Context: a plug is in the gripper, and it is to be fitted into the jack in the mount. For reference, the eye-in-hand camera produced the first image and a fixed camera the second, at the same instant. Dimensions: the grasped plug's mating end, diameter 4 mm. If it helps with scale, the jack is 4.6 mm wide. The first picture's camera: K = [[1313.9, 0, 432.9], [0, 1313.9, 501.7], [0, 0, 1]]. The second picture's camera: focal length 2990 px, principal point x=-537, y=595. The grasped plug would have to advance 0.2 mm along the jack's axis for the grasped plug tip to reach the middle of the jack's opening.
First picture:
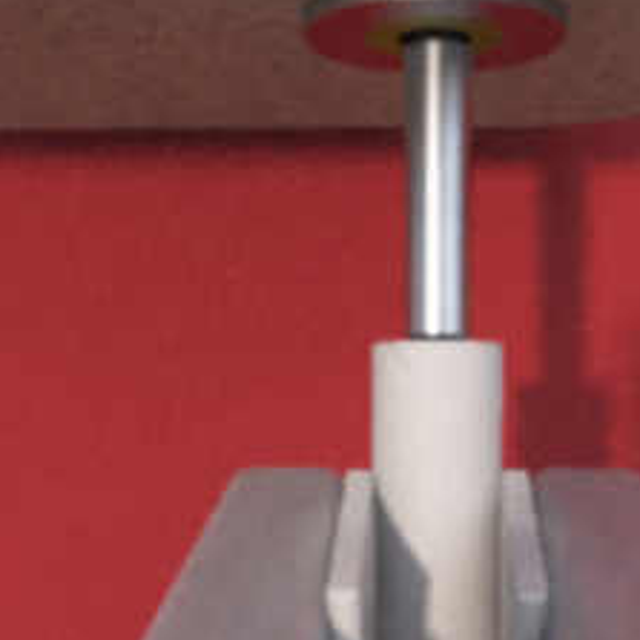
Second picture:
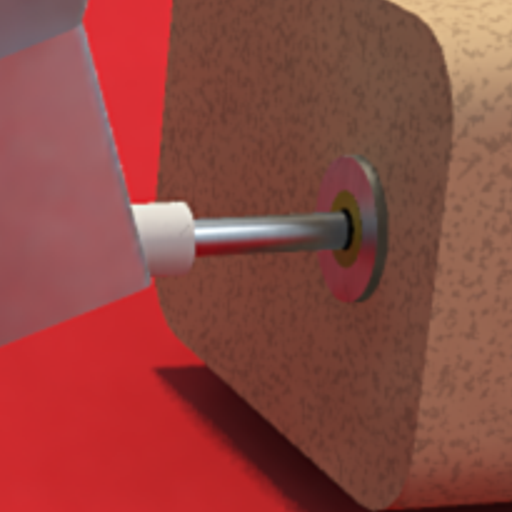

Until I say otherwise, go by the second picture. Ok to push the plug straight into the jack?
Yes. It's lined up and straight, so guide it straight in.
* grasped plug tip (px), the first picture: x=438, y=41
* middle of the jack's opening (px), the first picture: x=434, y=38
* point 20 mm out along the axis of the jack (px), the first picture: x=436, y=376
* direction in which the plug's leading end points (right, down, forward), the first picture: [0.00, -1.00, -0.06]
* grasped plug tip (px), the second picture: x=344, y=230
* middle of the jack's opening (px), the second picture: x=345, y=229
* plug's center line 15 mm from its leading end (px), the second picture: x=209, y=237
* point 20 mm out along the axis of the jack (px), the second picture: x=165, y=239
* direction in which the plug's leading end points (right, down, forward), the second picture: [0.99, -0.07, 0.12]
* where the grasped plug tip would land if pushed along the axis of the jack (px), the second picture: x=346, y=230
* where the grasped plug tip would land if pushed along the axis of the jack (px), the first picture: x=438, y=38
